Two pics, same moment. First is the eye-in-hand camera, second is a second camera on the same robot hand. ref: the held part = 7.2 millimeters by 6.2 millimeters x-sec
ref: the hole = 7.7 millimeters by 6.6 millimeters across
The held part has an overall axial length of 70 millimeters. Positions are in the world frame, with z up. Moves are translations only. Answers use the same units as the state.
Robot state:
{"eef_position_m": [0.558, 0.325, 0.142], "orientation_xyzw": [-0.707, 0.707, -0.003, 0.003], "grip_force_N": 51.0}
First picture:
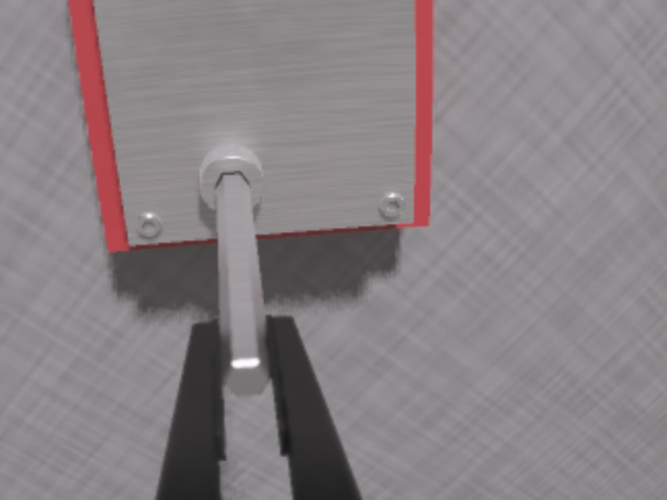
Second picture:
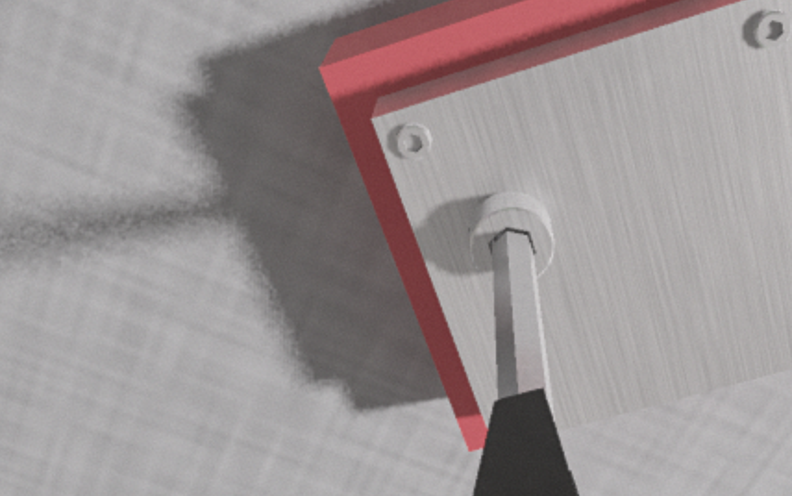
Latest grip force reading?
51.0 N
